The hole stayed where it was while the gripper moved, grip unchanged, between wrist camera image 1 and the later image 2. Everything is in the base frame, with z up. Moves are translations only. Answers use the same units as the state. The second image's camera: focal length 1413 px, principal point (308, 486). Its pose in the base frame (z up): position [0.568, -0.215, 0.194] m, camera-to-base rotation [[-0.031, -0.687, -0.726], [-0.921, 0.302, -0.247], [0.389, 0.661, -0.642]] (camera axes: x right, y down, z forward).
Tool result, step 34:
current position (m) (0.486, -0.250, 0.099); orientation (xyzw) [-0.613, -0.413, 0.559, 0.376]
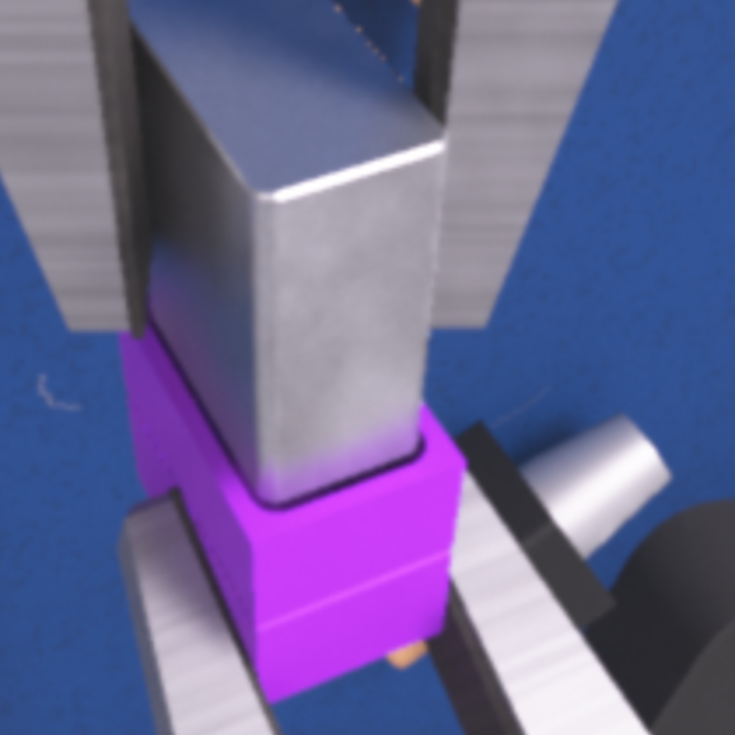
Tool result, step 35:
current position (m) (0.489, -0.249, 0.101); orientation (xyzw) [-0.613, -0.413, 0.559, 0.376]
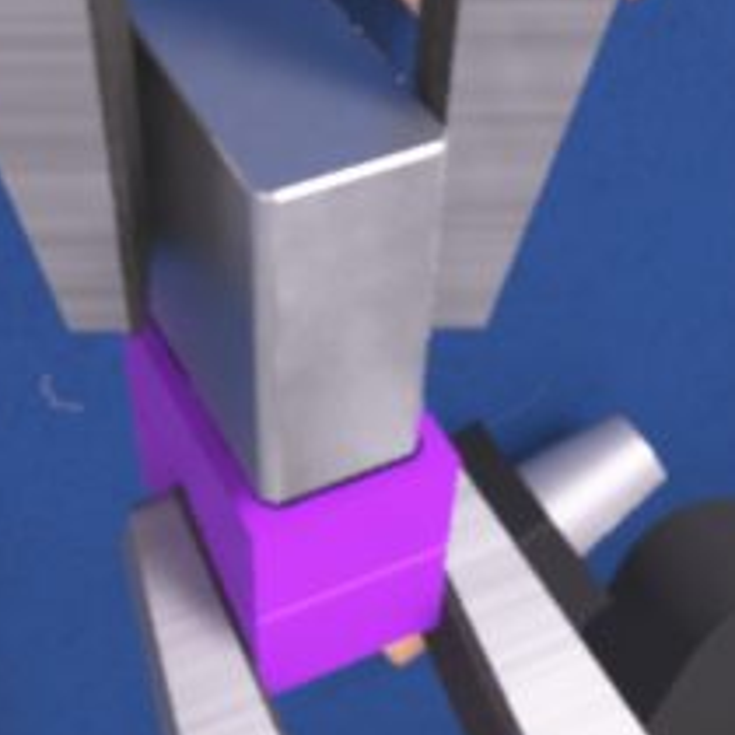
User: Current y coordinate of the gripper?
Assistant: -0.249
